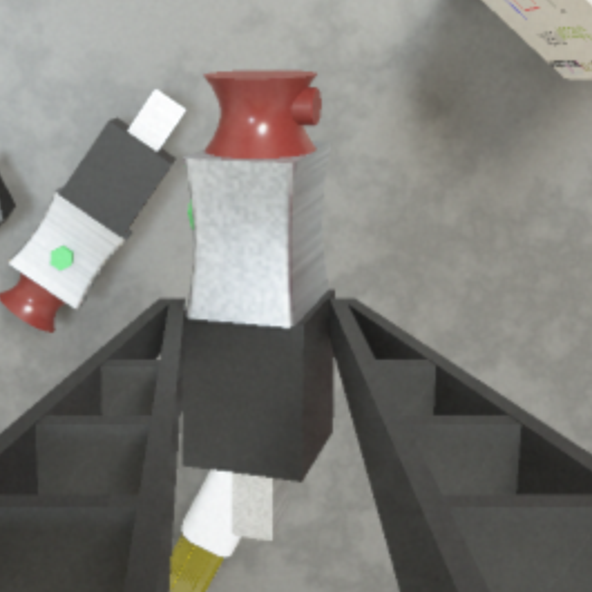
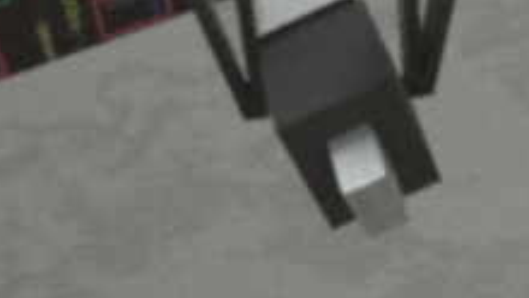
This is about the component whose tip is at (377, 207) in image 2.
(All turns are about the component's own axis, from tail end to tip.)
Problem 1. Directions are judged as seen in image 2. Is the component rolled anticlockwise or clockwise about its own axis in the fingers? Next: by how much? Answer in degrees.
Anticlockwise, 19 degrees
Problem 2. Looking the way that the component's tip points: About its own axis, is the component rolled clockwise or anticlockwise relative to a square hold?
Clockwise
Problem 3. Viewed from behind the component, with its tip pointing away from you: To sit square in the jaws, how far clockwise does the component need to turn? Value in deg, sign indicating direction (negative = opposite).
-19
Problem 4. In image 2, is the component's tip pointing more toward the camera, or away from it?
Toward
